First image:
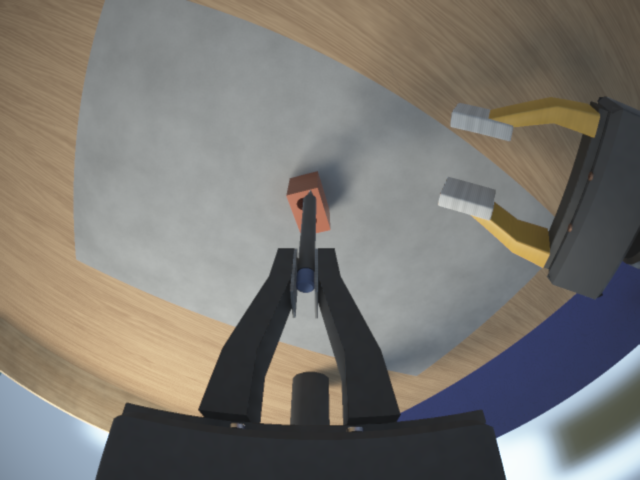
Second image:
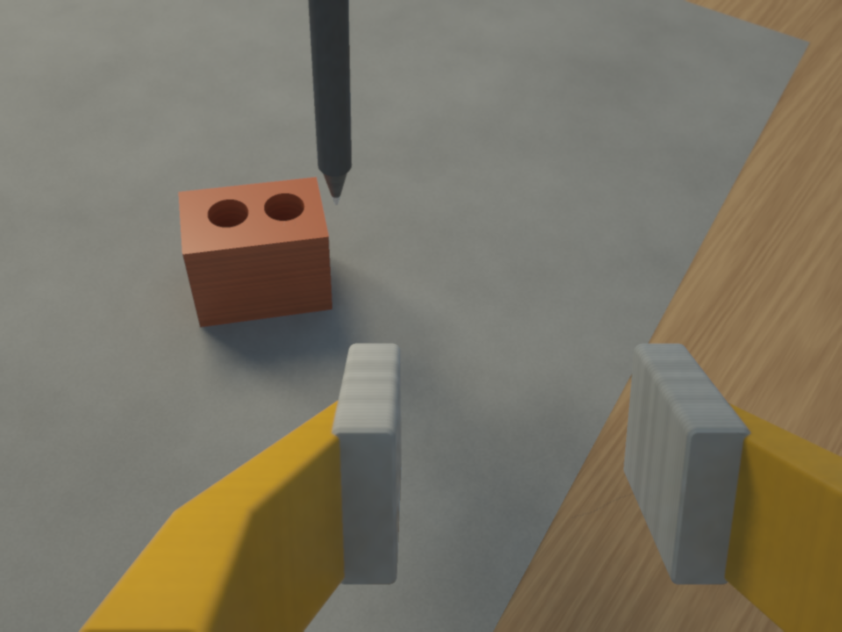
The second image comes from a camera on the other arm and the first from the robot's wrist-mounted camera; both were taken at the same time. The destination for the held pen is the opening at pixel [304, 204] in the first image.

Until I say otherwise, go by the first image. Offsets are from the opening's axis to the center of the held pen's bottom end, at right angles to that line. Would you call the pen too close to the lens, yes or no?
Yes

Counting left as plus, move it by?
4 mm

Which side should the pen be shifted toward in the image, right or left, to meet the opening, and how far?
Left, 4 mm

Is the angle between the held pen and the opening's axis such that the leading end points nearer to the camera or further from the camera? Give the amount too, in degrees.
0°

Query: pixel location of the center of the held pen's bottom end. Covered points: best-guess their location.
(310, 190)

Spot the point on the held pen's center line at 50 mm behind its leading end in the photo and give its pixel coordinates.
(308, 229)

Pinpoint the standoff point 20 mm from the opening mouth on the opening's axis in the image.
(302, 217)

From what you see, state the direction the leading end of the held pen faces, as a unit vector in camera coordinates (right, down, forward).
[0.00, -0.59, 0.81]

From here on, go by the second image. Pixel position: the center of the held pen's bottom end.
(336, 204)

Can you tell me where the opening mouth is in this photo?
(284, 206)

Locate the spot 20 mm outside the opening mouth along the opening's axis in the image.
(278, 152)

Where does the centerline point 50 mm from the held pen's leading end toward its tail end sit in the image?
(330, 46)

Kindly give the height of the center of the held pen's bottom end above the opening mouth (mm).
8 mm

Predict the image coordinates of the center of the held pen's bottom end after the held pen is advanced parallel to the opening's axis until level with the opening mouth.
(337, 224)

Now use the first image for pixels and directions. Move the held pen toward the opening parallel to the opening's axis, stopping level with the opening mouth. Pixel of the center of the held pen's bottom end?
(310, 185)

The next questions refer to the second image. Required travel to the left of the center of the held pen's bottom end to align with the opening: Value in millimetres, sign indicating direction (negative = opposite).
15

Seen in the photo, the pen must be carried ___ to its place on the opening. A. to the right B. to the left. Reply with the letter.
B
